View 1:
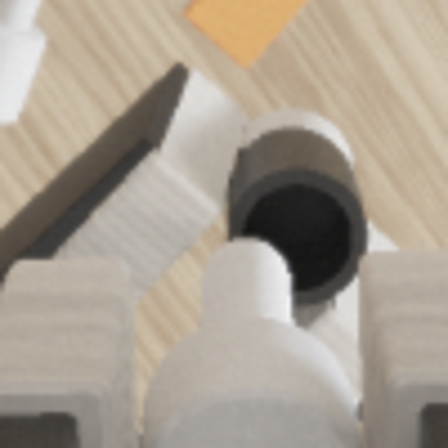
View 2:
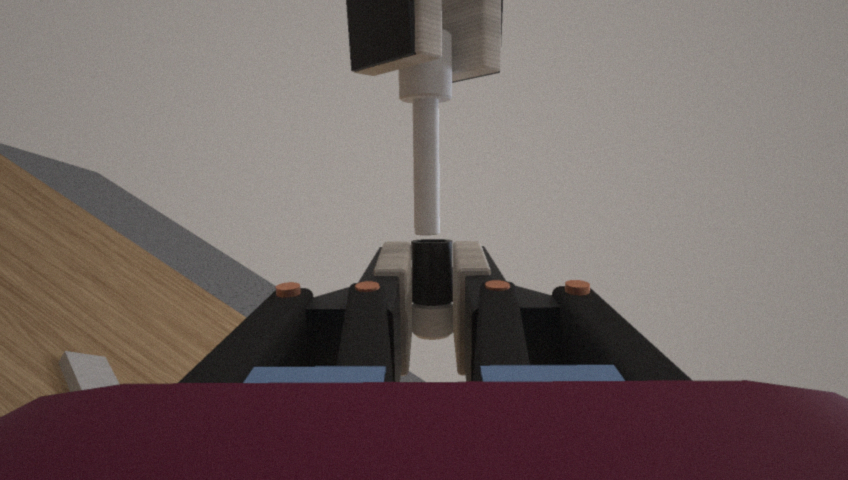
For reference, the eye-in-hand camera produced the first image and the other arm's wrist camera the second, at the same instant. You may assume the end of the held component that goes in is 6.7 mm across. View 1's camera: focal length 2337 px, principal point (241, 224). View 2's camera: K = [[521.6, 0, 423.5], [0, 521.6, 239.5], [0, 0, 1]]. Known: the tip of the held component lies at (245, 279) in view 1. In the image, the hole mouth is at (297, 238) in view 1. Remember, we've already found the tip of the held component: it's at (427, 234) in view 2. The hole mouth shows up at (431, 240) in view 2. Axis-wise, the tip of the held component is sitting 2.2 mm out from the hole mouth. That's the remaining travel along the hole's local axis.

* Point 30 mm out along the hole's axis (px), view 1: (310, 345)
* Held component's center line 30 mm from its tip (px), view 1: (248, 395)
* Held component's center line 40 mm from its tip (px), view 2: (425, 77)
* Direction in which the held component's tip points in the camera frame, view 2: [0.01, 0.99, 0.10]
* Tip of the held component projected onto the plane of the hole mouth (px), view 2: (427, 242)
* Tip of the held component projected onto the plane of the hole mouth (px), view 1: (245, 272)
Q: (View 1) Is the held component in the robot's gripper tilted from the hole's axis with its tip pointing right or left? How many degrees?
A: 0°
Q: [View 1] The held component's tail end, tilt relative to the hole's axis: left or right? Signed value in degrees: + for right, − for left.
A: 0
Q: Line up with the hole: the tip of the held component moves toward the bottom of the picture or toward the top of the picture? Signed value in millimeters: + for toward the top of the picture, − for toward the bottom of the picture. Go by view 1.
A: 2.8
